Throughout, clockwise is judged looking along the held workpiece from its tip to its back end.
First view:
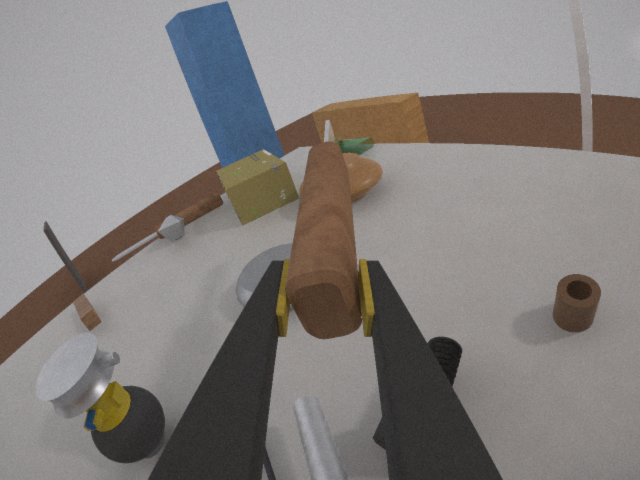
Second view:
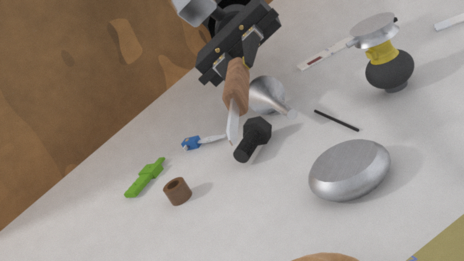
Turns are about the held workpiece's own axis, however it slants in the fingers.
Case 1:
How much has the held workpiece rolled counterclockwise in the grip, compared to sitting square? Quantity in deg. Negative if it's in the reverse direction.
-17

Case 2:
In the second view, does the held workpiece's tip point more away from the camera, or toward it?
toward
